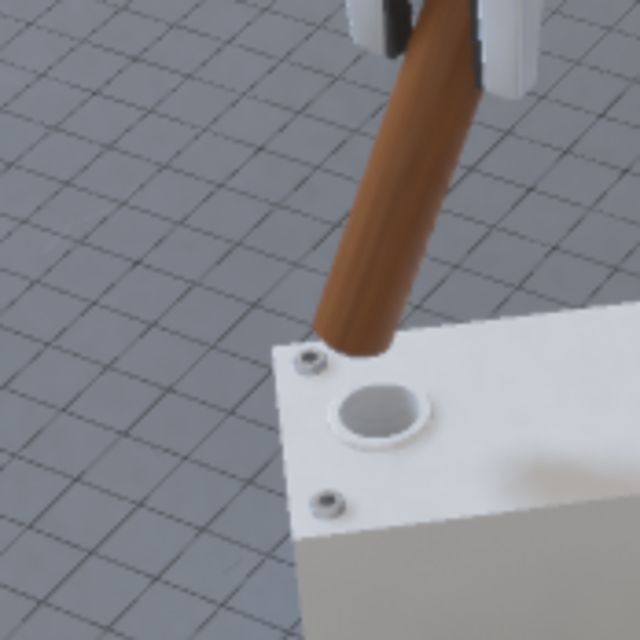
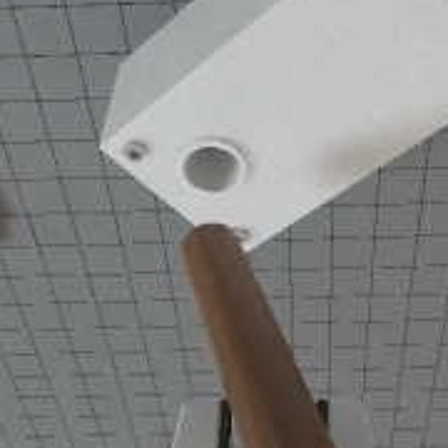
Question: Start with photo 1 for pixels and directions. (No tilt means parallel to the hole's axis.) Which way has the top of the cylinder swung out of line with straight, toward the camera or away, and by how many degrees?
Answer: Away from the camera, 3°
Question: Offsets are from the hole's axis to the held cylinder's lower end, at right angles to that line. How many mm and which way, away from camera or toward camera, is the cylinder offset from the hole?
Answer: 4.4 mm toward the camera.
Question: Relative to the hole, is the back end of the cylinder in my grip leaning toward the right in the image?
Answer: Yes
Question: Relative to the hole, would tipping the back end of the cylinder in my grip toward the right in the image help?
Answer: No
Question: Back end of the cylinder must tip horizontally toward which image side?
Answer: Left
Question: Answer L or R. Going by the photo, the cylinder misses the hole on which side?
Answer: L
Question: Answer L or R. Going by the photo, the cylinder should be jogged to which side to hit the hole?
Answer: R
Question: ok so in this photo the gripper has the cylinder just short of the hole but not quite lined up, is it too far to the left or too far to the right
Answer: too far to the left
